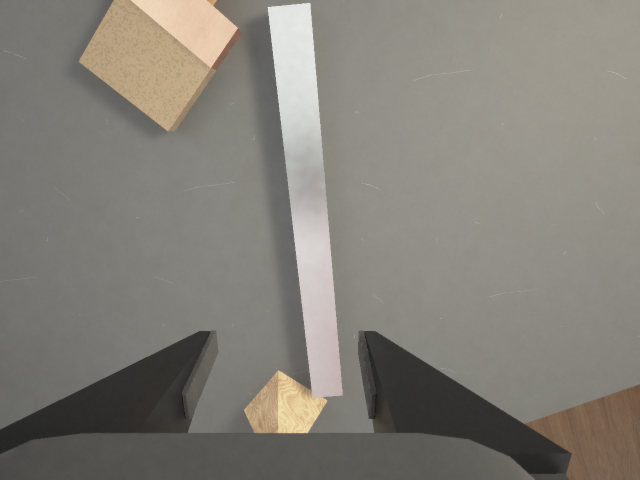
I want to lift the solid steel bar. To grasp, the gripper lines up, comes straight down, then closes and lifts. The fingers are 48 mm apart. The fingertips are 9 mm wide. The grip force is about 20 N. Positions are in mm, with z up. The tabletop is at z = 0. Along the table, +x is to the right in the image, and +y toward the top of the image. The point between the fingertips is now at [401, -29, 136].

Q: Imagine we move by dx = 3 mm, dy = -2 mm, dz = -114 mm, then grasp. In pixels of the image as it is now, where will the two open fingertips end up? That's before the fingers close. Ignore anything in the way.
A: [267, 238] and [344, 238]

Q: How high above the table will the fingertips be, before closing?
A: 22 mm

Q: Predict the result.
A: The fingers miss it, and close on air.
